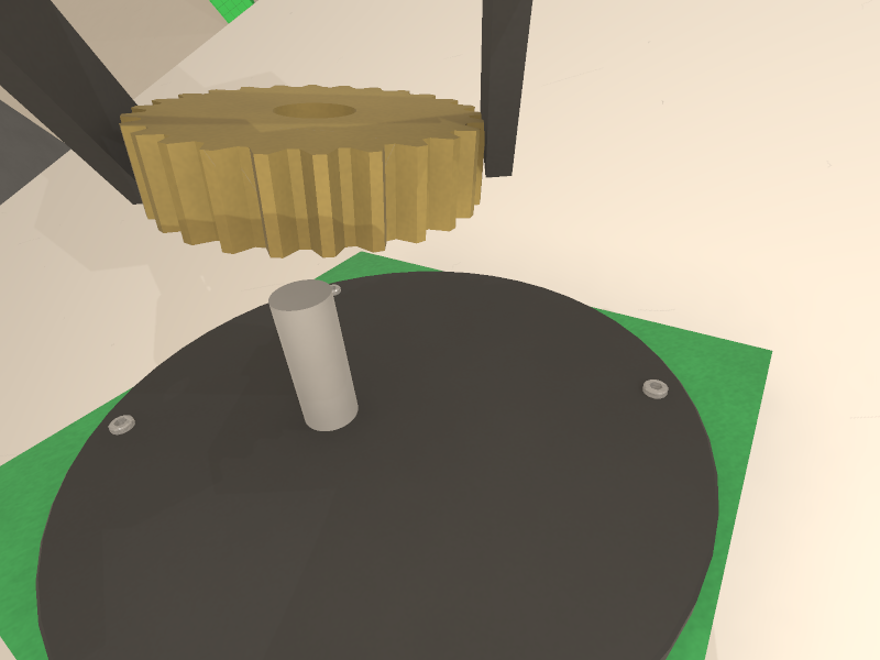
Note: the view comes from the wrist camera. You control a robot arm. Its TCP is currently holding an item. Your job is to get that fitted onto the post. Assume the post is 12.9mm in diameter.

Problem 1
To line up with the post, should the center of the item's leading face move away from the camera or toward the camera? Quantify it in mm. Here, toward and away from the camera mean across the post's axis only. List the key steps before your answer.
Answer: Leading end at x=322, y=190, post at x=300, y=294
Gap along the axis ≈ 19.7 mm
Pushed straight on, it lands at x=341, y=281
Its miss has a component of 4.5 px away from the camera
Scale that way ≈ 2.19 px/mm
Offset = 4.5 / 2.19 = 2.1 mm
Answer: 2.1 mm toward

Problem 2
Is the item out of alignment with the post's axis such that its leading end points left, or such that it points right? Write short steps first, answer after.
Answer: Leading end at x=322, y=190
10 mm back along its center line: x=317, y=135
If it were straight, that would be at x=311, y=135
The difference has a component of 6.1 px right
At about 5.63 px/mm, that's 6.1 / 5.63 = 1.1 mm
Its tail end leans asin(1.1 / 10) = 6° that way, so its leading end points left
Answer: Left

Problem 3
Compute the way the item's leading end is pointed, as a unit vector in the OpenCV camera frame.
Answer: [-0.04, 0.83, 0.55]

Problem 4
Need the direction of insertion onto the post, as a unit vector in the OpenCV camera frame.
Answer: [0.08, 0.83, 0.56]

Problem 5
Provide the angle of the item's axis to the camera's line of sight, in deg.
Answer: 72

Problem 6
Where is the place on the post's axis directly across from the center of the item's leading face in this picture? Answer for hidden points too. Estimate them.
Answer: x=275, y=201

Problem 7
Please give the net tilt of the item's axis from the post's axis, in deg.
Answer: 6
